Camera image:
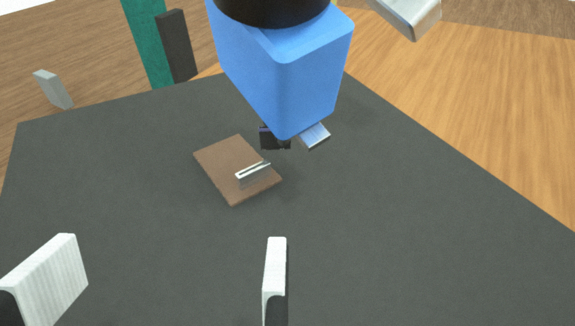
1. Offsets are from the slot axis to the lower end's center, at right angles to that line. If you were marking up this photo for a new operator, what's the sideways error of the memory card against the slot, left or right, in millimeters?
Right, 19.6 mm

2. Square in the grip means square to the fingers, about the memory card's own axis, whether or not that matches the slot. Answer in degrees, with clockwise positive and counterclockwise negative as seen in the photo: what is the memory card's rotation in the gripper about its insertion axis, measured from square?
+32°

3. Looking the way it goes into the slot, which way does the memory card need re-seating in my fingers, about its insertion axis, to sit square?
Counterclockwise

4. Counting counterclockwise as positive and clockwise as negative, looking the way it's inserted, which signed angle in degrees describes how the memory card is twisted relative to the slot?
-32°

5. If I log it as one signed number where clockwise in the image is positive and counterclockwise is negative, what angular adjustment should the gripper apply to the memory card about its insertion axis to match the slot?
-32°

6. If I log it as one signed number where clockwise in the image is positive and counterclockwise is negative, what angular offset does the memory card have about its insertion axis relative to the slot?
32°

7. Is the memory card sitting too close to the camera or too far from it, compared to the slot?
Too far

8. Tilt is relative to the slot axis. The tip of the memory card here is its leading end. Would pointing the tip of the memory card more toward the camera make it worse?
No
